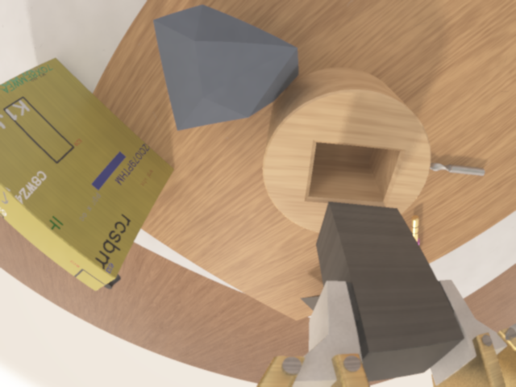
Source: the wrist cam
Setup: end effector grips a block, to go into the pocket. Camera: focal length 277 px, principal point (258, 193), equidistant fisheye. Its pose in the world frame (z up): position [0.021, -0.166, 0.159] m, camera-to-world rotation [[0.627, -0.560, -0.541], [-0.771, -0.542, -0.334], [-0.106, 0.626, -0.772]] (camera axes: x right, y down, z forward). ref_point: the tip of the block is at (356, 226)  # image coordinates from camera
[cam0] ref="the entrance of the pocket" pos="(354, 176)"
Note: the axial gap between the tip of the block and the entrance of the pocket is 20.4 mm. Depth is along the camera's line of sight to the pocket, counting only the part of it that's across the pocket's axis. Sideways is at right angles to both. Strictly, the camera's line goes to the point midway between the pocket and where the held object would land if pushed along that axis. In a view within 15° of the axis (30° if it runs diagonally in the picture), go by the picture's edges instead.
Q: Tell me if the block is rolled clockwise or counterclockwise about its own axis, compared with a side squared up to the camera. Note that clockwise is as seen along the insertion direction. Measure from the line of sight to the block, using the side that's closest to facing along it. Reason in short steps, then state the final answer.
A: Across its leading end, its midline runs from (321, 223) to (387, 228)
Square to the camera, that would run from (323, 240) to (389, 212)
So it's rolled about 34° clockwise
Answer: Clockwise
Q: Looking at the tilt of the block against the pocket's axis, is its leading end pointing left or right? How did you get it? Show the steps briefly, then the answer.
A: Leading end at (356, 226)
50 mm back along its center line: (386, 312)
If it were straight, that would be at (372, 320)
The difference has a component of 15.3 px right
At about 2.67 px/mm, that's 15.3 / 2.67 = 5.7 mm
Its rear end leans asin(5.7 / 50) = 7° that way, so its leading end points left
Answer: Left
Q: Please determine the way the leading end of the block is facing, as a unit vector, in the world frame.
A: [-0.14, -0.01, -0.99]
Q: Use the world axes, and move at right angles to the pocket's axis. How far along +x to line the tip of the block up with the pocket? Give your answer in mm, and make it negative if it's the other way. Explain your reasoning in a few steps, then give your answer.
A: Move right ≈ 4.8 mm, along [0.89, -0.46, 0.00]
Move to the far side ≈ -14.4 mm, along [-0.46, -0.89, 0.00]
x: 4.8 × 0.89 + -14.4 × -0.46 = 10.9 mm
Answer: 10.9
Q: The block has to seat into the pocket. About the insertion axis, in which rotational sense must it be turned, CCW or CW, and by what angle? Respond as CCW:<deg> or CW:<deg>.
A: CCW:5
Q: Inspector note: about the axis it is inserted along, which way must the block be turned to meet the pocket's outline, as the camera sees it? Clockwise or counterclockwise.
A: counterclockwise
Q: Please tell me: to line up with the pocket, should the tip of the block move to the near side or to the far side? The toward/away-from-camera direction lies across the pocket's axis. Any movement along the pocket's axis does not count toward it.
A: Near side
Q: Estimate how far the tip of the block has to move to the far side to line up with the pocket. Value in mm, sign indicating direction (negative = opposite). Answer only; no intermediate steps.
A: -14.4
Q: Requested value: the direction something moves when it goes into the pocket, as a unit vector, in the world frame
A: [0.00, 0.00, -1.00]
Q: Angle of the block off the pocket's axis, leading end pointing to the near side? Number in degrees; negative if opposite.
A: -4
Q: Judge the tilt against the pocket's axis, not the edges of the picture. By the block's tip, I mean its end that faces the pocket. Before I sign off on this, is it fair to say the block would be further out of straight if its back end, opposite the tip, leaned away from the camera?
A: No
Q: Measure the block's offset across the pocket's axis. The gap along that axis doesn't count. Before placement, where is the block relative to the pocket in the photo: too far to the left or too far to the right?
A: It's too far to the left.
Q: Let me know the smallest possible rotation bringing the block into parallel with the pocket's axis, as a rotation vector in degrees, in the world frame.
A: [1, -8, 0]
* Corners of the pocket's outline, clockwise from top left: (316, 144), (401, 152), (383, 204), (308, 199)
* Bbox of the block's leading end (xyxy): [315, 201, 397, 247]
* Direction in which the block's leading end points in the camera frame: [0.03, -0.54, 0.84]
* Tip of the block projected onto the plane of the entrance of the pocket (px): (350, 199)
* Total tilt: 8°
